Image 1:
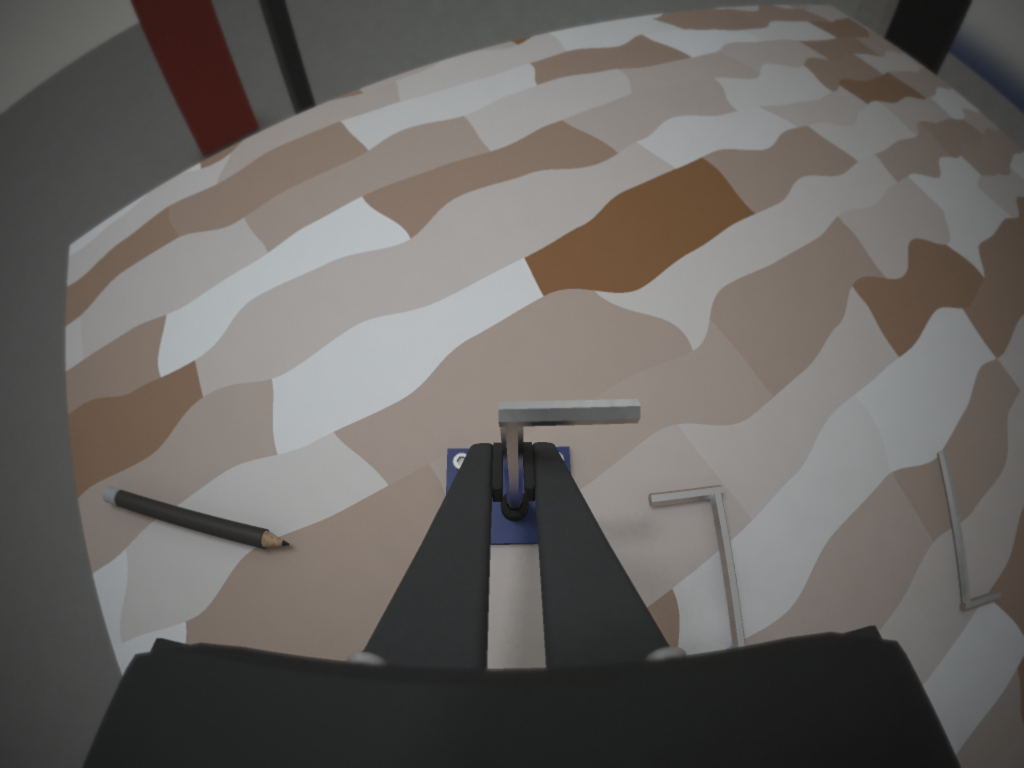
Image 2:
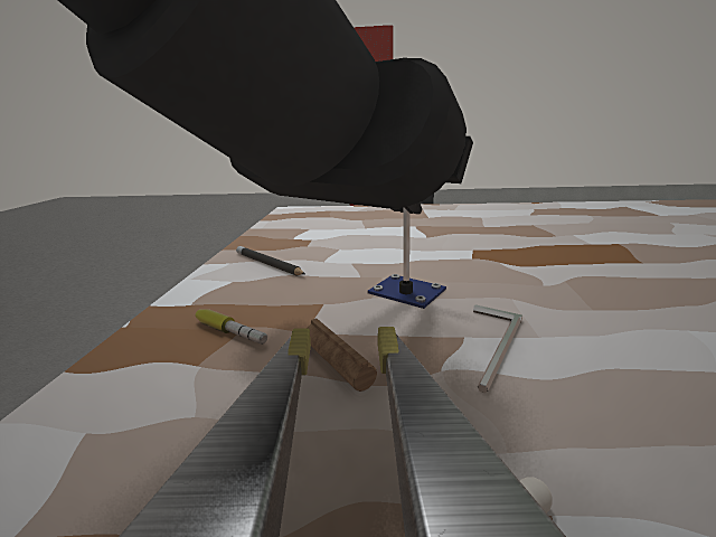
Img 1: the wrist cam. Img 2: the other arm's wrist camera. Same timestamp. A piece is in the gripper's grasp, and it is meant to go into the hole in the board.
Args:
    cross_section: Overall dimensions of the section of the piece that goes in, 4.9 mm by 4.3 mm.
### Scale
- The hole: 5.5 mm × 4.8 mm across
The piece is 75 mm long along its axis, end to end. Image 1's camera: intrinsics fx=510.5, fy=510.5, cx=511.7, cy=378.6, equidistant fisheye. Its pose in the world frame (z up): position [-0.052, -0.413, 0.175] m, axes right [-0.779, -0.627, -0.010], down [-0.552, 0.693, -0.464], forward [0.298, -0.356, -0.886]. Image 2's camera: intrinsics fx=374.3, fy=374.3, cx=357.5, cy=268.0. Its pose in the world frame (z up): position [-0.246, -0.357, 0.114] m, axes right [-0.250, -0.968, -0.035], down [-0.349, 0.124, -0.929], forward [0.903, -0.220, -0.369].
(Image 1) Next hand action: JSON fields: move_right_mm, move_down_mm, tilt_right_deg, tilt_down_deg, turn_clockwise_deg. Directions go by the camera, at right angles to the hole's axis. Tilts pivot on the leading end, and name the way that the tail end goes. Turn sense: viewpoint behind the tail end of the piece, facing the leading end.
{"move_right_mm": 0.0, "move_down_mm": 0.0, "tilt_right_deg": 0, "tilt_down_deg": 0, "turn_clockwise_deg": 0}
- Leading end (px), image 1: (514, 502)
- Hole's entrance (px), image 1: (514, 503)
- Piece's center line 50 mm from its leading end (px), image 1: (512, 451)
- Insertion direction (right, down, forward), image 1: [0.01, 0.46, 0.89]
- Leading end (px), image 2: (406, 280)
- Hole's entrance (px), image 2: (406, 282)
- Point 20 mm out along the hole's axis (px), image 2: (406, 254)
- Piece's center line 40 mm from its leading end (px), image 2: (406, 223)
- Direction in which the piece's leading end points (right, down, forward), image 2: [0.04, 0.93, 0.37]
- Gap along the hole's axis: 2 mm
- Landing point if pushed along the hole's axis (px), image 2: (406, 282)
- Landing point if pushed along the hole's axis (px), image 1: (514, 503)

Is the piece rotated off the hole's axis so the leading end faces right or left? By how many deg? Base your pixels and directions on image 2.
Right, 0.2 degrees
